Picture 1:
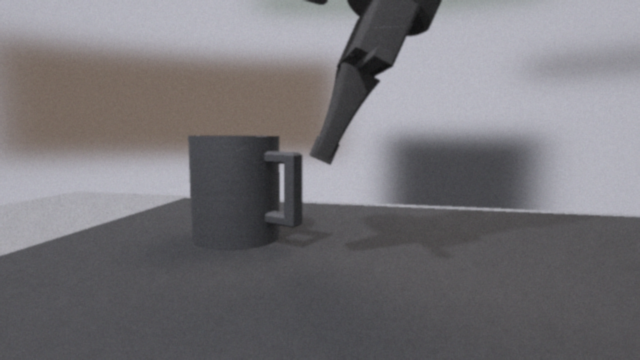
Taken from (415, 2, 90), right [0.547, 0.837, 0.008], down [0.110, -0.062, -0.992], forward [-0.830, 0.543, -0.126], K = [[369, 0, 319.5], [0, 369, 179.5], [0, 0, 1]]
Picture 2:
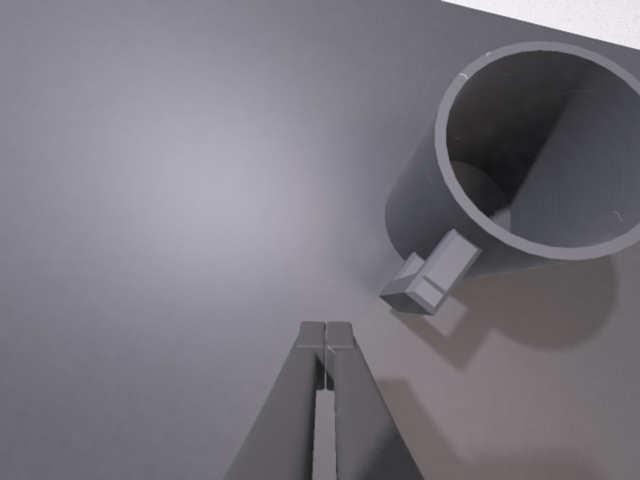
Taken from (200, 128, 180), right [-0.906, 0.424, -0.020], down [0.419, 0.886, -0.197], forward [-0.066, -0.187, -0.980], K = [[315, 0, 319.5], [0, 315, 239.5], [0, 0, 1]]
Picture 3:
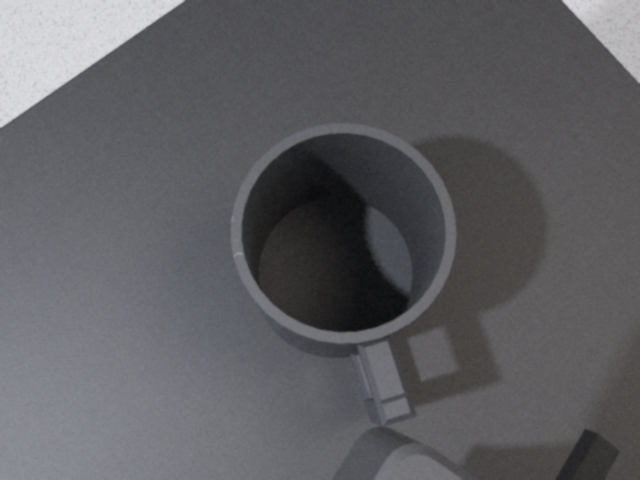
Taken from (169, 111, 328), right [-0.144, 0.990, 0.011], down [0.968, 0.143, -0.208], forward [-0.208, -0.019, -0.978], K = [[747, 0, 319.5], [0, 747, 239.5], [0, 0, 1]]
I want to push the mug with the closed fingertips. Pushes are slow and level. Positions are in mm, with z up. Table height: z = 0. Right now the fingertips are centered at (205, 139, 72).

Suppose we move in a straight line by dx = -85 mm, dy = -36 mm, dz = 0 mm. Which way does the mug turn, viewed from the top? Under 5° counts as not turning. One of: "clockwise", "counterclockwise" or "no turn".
clockwise
